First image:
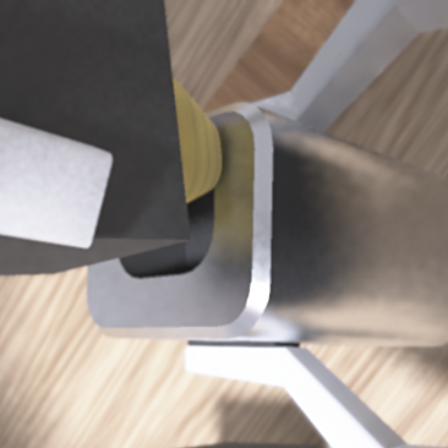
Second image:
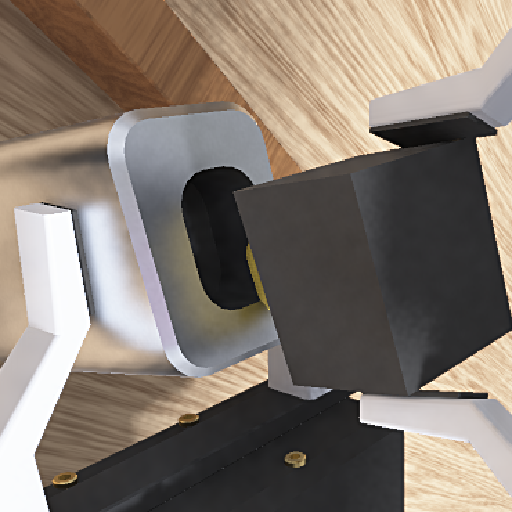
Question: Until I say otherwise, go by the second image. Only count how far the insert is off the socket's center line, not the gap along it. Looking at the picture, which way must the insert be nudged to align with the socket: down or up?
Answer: Up

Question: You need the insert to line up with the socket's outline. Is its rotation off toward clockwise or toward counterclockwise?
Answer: It's off toward counterclockwise.

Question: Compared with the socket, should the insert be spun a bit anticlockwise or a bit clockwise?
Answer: clockwise

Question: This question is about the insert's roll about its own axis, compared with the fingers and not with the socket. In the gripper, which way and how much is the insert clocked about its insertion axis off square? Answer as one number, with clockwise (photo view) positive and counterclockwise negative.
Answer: -25°

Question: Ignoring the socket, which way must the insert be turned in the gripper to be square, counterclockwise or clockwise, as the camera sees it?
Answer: It must be turned clockwise in the gripper.

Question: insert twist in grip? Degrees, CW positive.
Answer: -25°

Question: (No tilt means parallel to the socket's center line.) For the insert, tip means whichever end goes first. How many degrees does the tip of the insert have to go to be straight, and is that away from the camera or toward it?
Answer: 7°, toward the camera

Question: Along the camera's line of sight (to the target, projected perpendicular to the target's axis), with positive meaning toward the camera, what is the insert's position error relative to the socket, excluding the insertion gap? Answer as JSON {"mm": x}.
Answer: {"mm": -9.0}

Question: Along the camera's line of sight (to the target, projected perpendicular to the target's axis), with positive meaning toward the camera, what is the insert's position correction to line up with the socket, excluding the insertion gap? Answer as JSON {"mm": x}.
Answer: {"mm": 9.0}
